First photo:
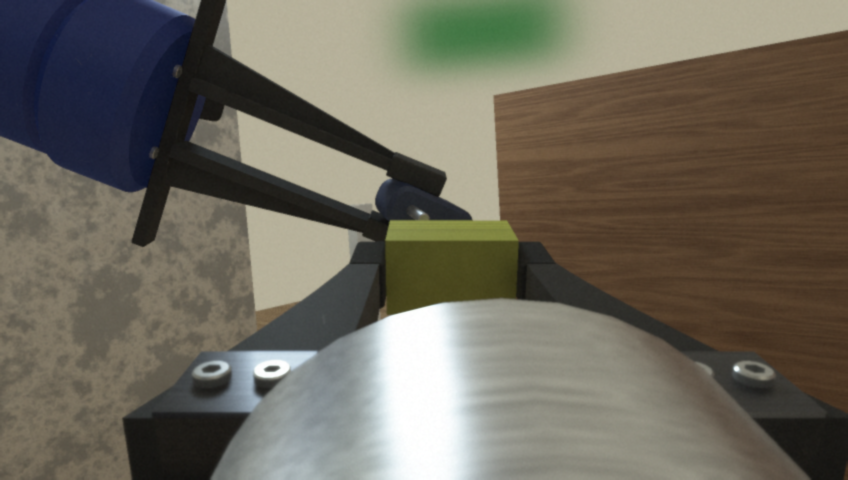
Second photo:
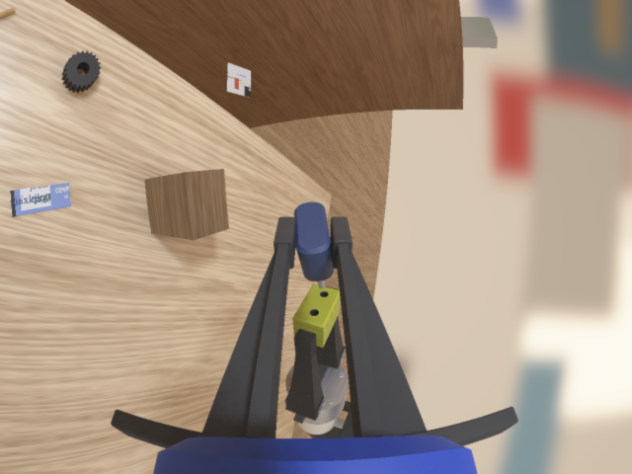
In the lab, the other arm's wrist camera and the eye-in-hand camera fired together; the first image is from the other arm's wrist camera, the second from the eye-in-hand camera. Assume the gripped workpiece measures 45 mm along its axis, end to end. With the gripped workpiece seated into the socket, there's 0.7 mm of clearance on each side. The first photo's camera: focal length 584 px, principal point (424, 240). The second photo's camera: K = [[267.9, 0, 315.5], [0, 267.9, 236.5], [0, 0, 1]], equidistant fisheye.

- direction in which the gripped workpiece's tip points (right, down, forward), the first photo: [0.27, 0.23, -0.93]
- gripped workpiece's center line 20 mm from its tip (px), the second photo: (316, 254)
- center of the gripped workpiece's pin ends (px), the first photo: (446, 228)
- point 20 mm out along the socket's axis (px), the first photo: (446, 234)
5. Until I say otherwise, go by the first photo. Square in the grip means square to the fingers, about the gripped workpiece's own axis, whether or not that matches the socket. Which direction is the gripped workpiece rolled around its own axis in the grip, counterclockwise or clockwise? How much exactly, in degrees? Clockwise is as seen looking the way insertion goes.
counterclockwise, 4°
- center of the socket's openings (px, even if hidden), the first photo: (448, 250)
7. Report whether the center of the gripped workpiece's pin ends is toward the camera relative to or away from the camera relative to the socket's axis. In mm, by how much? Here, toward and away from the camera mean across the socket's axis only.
0 mm
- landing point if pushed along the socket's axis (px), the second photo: (319, 302)
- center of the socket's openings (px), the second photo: (319, 303)
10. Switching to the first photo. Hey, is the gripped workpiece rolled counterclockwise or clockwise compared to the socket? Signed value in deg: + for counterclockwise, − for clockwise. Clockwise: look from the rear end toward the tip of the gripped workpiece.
26
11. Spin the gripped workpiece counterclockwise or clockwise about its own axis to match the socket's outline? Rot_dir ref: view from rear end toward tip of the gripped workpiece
clockwise
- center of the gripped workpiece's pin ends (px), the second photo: (320, 273)
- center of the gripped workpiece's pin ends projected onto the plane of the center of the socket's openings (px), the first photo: (449, 249)
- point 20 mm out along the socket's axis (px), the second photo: (319, 282)
